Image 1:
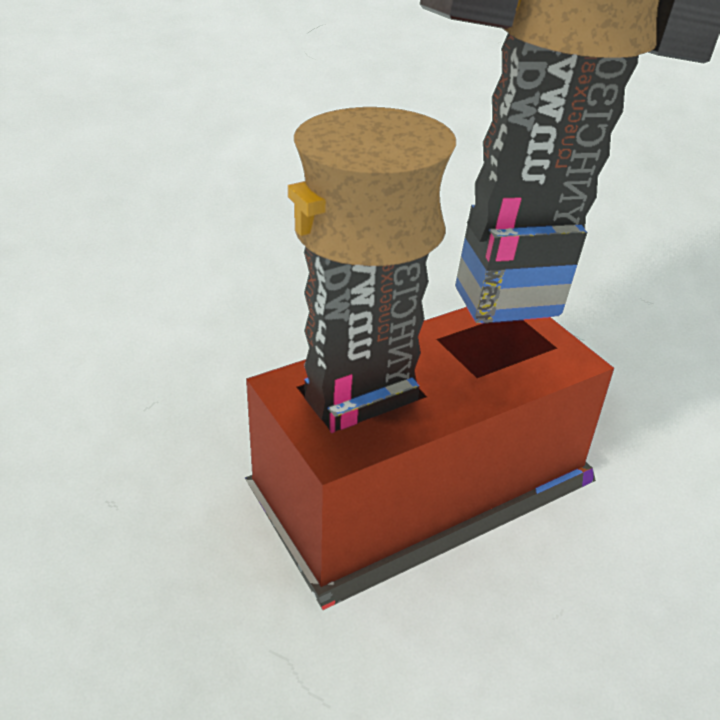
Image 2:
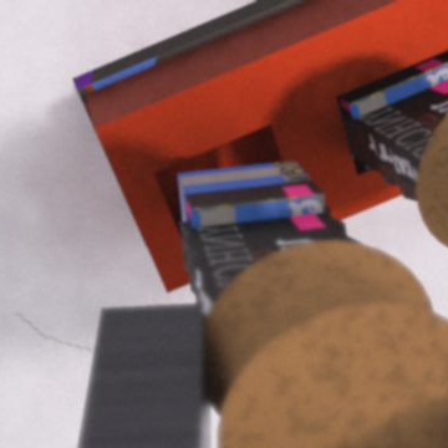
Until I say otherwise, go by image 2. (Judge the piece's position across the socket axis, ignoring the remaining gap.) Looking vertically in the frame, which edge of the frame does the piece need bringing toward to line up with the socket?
The bottom edge
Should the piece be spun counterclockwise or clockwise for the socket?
Counterclockwise
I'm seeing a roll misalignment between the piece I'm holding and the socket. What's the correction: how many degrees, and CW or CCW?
16° CCW
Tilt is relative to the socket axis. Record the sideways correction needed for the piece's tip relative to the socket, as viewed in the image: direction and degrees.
Left, 3°
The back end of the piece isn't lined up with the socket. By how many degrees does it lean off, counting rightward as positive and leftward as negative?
-3°
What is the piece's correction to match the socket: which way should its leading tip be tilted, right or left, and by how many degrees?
Left, 3 degrees
